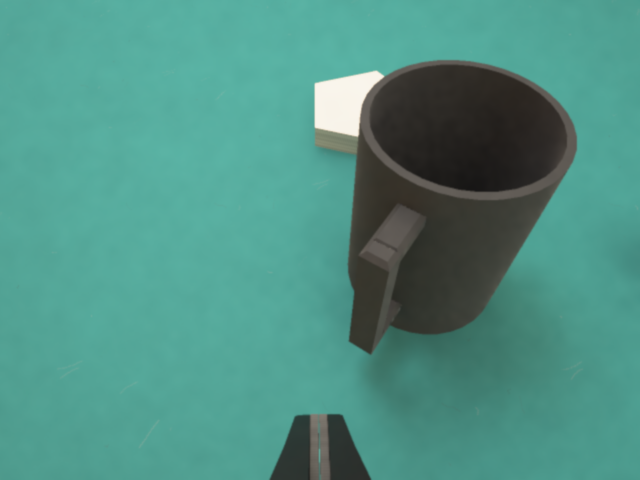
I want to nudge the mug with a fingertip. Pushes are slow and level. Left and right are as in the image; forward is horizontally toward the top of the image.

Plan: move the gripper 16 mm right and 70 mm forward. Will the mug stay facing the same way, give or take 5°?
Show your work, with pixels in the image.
The push goes from (318, 419) to (360, 231).
In the image, it goes mostly up.
The center of mass is at (429, 226). Projected to the push's height, it's at (444, 179).
The push's line passes left of the center of mass.
Pushing up, left of the center of mass, turns it clockwise.
Answer: No.

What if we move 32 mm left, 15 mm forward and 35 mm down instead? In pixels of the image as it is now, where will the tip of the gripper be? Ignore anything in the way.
(235, 403)

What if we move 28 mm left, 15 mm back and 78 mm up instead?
(118, 378)
